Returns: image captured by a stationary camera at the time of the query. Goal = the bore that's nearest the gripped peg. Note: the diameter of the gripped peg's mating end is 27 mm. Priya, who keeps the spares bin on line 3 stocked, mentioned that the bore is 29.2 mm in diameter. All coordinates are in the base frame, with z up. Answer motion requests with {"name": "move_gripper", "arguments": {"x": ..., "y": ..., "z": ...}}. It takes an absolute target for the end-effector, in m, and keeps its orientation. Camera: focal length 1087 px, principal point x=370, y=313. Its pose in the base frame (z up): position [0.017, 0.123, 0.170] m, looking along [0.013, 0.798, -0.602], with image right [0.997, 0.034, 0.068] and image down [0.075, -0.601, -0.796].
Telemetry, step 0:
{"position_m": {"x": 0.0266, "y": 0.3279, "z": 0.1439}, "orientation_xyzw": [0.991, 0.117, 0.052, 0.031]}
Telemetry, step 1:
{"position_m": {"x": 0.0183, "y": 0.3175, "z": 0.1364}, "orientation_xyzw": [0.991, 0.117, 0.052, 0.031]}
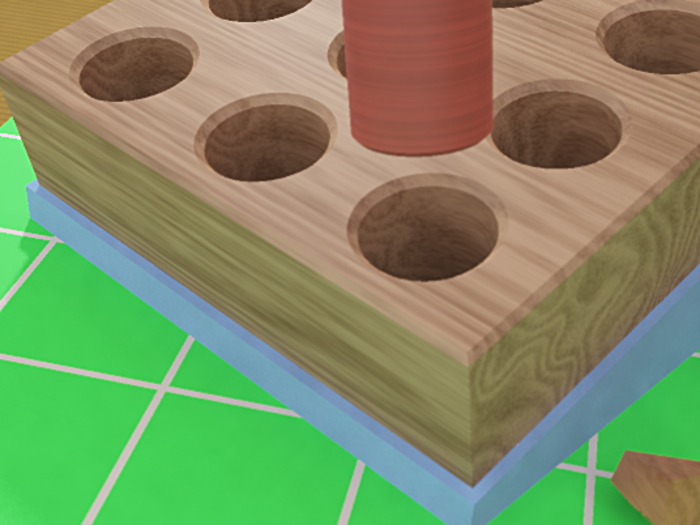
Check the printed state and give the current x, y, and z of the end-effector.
{"x": 0.0183, "y": 0.3175, "z": 0.1364}
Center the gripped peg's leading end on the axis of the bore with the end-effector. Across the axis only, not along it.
{"name": "move_gripper", "arguments": {"x": 0.0182, "y": 0.3165, "z": 0.1362}}
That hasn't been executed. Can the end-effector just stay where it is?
{"name": "move_gripper", "arguments": {"x": 0.0183, "y": 0.3175, "z": 0.1364}}
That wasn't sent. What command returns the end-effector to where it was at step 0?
{"name": "move_gripper", "arguments": {"x": 0.0266, "y": 0.3279, "z": 0.1439}}
